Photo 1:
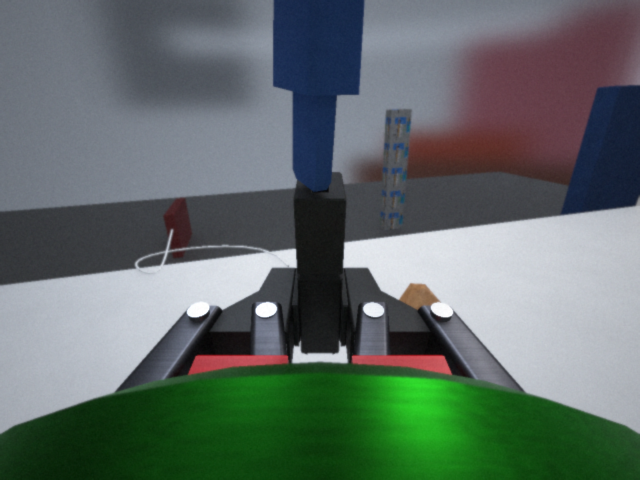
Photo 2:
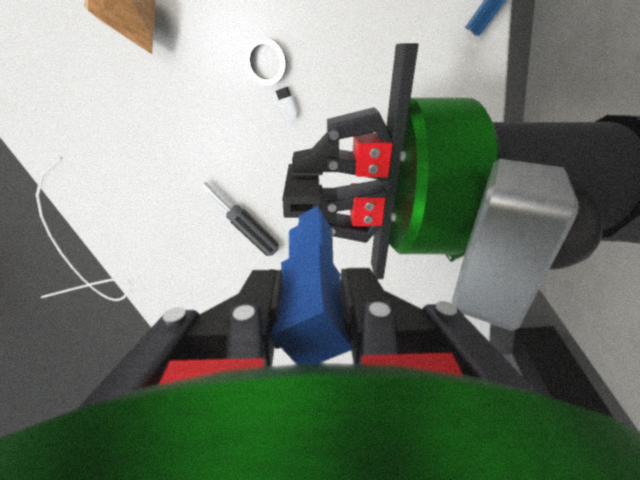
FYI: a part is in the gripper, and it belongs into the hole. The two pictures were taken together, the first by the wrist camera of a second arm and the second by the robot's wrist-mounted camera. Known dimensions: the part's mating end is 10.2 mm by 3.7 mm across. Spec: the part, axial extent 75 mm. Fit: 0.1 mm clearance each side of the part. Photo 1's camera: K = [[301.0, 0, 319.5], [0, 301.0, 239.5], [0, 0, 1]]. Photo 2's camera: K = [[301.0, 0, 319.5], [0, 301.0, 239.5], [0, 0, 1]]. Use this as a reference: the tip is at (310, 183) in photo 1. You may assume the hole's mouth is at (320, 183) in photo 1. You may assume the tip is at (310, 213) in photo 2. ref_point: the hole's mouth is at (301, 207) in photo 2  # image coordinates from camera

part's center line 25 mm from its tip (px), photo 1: (315, 42)
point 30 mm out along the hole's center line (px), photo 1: (320, 19)
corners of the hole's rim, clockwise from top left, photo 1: (311, 176), (328, 176), (329, 192), (310, 192)
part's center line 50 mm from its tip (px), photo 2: (311, 279)
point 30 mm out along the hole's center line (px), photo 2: (299, 243)
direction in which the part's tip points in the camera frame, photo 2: [-0.03, -0.50, 0.87]
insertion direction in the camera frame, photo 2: [-0.03, -0.53, 0.84]
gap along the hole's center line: 1.5 mm
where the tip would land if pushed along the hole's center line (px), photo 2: (310, 211)
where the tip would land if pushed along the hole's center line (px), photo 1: (310, 190)
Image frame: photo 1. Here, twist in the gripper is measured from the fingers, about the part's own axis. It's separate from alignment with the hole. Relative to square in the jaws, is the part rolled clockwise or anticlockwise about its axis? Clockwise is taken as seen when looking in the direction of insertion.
anticlockwise
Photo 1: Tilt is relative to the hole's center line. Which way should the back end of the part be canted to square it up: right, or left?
It should be canted left.
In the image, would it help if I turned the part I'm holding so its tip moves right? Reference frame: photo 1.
Yes
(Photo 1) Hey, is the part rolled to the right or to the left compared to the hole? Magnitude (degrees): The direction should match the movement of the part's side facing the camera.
right, 29.5°
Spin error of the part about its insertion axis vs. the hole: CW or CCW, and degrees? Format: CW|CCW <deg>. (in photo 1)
CCW 29.5
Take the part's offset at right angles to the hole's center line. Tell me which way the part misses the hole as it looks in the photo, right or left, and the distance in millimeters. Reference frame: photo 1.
Left, 2.0 millimeters
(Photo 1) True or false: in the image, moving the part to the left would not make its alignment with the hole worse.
False
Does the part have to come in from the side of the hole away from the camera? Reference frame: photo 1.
No
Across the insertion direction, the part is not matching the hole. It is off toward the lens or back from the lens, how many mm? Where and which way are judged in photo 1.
Toward the lens, 3.9 mm.
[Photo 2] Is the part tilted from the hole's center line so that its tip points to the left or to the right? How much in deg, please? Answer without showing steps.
left, 0.1°
